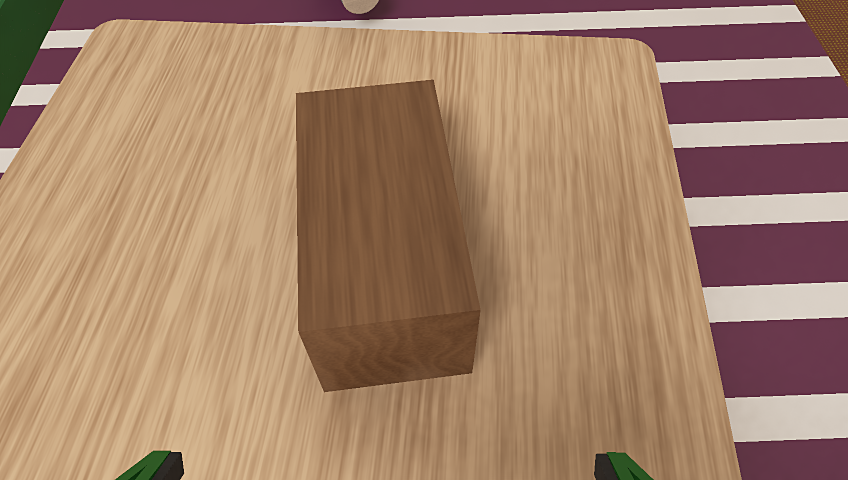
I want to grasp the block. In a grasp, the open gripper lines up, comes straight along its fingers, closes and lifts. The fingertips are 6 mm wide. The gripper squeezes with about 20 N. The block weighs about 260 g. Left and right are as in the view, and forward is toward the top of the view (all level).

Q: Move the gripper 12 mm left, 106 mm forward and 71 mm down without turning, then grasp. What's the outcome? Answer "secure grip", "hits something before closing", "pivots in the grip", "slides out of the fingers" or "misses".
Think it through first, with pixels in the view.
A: Open fingertips: [273, 239] and [485, 239]
Their height above the table: 42 mm
Way in: clear.
The fingers overlap it by 27 mm from their tips.
Width at the pads: 65 mm
Once gripped, the pads press on it about 5° from head-on.
Weight: about 260 g
Center of mass: [381, 228]
The pads can hold that.
Answer: secure grip

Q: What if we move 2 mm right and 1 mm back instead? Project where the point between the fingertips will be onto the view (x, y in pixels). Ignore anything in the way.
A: [396, 466]

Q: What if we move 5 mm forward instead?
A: [388, 441]

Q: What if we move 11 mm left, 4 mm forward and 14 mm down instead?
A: [346, 459]
